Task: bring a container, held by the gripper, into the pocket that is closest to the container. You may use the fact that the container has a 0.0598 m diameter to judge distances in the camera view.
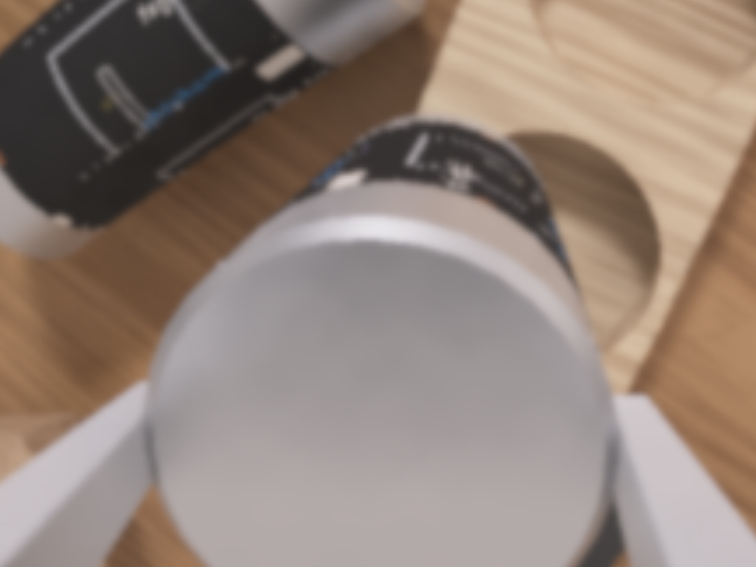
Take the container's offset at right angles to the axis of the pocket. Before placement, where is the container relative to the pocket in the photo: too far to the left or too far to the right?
It's too far to the left.

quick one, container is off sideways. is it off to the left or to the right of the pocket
to the left

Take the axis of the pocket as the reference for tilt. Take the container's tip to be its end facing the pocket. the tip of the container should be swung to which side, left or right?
right

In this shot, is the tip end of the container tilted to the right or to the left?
It's tilted to the left.

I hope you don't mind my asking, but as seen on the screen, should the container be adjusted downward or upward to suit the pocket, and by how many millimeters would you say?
Downward, 6.5 mm
